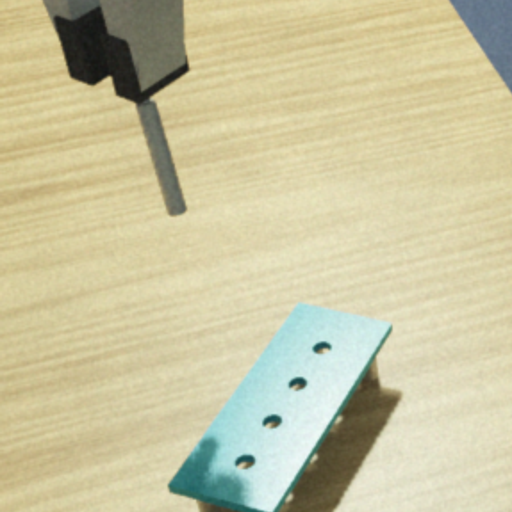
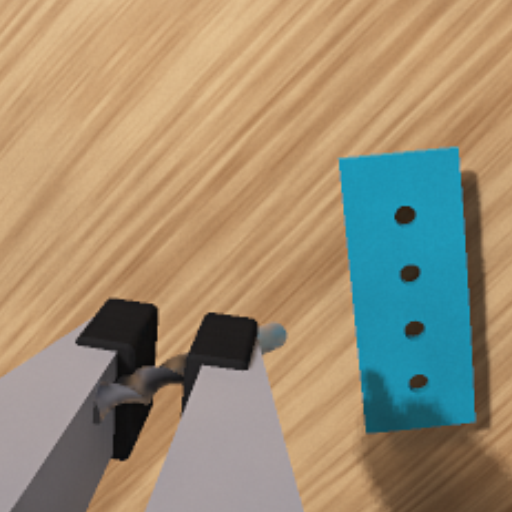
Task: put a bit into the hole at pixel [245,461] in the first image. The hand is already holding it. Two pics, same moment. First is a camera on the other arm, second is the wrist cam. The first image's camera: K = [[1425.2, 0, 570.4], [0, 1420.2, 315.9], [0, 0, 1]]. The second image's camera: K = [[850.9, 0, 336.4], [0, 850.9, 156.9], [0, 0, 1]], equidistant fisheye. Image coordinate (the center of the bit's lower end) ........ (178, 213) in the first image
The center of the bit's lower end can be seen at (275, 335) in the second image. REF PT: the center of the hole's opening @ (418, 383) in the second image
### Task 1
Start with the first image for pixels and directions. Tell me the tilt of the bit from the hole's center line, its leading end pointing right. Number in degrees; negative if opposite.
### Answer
3

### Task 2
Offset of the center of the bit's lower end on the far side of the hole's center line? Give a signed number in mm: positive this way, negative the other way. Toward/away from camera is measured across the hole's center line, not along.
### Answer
42.2

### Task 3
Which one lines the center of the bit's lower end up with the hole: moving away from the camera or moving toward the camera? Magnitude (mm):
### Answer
toward, 42.2 mm

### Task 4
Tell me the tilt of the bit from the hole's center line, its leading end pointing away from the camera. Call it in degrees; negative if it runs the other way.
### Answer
-20

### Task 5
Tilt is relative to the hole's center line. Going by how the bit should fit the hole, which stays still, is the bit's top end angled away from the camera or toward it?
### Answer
The top end is angled 20 degrees away from the camera.
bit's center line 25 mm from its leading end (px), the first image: (147, 111)
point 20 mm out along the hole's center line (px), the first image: (231, 401)
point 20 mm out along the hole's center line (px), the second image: (427, 422)
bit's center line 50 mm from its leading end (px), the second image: (135, 389)
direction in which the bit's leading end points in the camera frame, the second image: [0.28, 0.06, 0.96]
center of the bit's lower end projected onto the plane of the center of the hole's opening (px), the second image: (288, 265)
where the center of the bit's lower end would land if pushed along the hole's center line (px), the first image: (209, 347)
